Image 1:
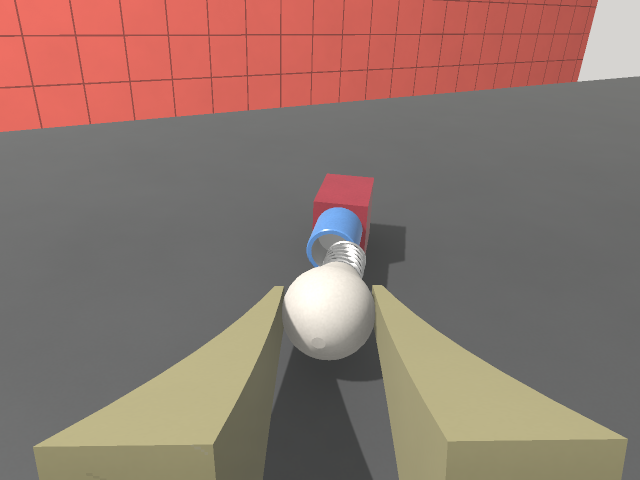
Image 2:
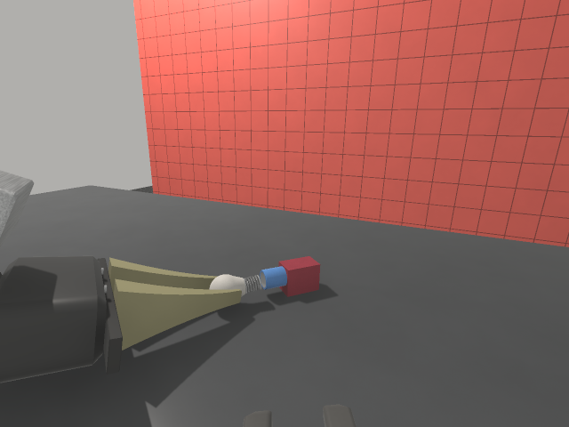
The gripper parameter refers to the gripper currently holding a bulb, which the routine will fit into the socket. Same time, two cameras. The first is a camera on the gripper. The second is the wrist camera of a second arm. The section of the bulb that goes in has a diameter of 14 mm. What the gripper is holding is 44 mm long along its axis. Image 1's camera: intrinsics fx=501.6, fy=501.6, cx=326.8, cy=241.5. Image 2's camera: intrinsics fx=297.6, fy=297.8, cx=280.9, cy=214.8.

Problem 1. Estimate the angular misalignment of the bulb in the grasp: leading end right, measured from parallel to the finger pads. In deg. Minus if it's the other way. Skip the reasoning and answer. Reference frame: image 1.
12.1
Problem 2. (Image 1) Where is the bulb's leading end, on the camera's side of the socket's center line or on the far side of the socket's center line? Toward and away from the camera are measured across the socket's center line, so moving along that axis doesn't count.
Camera's side
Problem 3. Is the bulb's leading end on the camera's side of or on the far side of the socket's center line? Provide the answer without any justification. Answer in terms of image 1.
Camera's side
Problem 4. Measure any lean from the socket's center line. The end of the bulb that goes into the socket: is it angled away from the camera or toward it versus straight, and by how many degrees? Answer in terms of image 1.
Toward the camera, 4.8°
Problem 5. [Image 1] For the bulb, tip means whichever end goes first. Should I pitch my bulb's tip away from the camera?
Yes.
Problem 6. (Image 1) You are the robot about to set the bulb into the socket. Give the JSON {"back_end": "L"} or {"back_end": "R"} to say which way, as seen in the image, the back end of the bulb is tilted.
{"back_end": "L"}
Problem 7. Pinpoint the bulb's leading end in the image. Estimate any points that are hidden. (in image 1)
(346, 257)
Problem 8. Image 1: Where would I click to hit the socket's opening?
(331, 252)
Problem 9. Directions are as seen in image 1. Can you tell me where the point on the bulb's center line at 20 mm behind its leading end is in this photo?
(335, 291)
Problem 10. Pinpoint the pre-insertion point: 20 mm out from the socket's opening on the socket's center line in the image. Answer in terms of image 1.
(322, 281)
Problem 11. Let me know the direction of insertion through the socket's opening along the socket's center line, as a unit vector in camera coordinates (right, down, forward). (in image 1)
[0.15, -0.43, 0.89]
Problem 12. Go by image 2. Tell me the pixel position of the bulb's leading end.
(259, 282)
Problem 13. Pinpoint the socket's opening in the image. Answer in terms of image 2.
(263, 279)
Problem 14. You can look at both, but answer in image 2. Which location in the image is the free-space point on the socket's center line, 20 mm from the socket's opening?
(241, 283)
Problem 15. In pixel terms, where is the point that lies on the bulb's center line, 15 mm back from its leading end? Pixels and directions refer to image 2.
(242, 286)
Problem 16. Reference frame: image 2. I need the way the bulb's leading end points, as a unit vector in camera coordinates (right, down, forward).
[0.93, -0.16, 0.33]
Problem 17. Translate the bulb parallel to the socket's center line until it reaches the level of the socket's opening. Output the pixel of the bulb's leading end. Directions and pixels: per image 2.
(265, 280)
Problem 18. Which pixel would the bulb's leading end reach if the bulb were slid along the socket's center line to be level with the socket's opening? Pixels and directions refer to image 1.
(348, 249)
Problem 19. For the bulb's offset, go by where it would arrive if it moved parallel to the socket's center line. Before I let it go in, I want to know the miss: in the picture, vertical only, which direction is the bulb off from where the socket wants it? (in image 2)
Down
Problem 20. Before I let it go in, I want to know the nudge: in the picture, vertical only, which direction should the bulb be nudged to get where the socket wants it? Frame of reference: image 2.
Up
